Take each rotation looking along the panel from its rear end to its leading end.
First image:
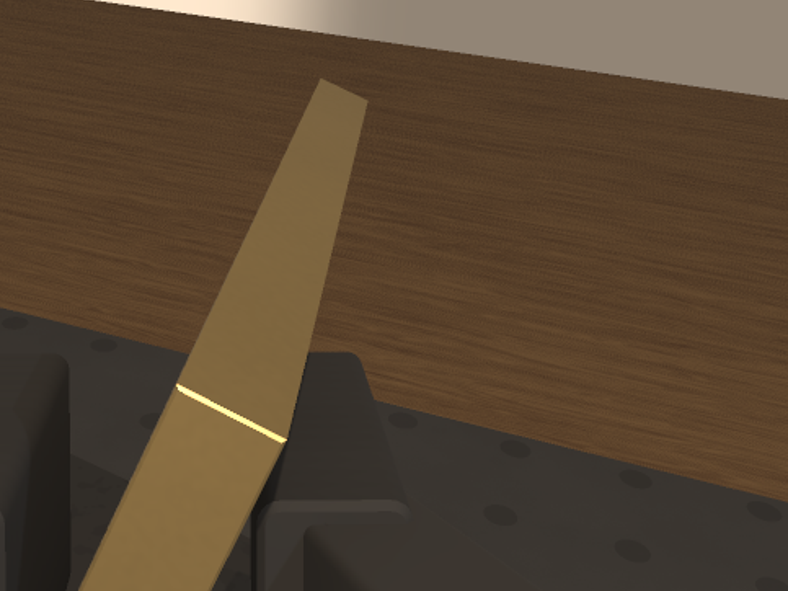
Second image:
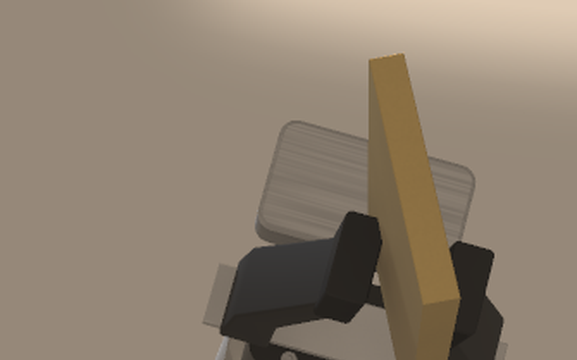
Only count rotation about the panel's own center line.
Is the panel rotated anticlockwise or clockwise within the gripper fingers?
clockwise
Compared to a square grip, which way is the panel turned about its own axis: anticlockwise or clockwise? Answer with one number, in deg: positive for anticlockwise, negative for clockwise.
-24
